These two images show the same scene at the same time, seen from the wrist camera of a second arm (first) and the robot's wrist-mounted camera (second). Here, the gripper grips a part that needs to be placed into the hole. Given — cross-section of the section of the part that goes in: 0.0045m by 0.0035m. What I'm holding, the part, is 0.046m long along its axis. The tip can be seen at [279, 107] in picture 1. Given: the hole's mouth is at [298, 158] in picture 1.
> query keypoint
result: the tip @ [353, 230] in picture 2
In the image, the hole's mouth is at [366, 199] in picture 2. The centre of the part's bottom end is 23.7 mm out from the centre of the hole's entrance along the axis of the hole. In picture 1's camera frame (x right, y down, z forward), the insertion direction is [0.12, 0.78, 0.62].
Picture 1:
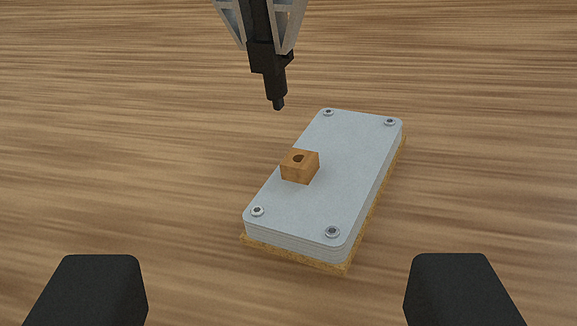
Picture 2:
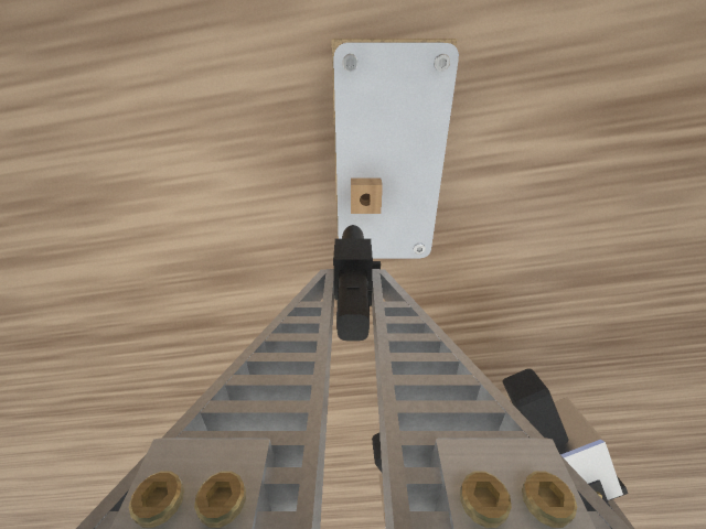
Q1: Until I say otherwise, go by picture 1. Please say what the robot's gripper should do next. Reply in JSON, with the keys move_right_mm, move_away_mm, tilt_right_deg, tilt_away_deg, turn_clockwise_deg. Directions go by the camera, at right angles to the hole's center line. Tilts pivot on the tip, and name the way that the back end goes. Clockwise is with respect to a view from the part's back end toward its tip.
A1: {"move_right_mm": 4.9, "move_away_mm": -1.8, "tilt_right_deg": 0, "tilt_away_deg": 0, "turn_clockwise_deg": 0}
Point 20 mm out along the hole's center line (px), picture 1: [293, 116]
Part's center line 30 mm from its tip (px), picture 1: [267, 29]
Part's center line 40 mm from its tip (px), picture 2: [353, 310]
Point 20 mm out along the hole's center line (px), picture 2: [368, 223]
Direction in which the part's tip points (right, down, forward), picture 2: [0.00, -0.55, 0.83]
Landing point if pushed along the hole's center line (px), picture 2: [353, 201]
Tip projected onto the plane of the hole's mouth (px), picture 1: [286, 157]
